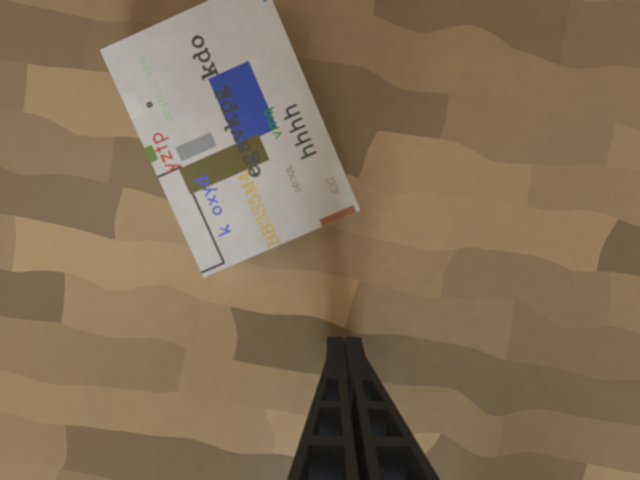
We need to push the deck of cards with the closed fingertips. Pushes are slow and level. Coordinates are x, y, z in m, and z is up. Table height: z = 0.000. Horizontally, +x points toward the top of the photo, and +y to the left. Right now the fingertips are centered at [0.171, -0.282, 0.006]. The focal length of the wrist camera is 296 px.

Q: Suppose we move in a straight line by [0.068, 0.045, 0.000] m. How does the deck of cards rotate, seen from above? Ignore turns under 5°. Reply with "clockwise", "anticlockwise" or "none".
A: clockwise
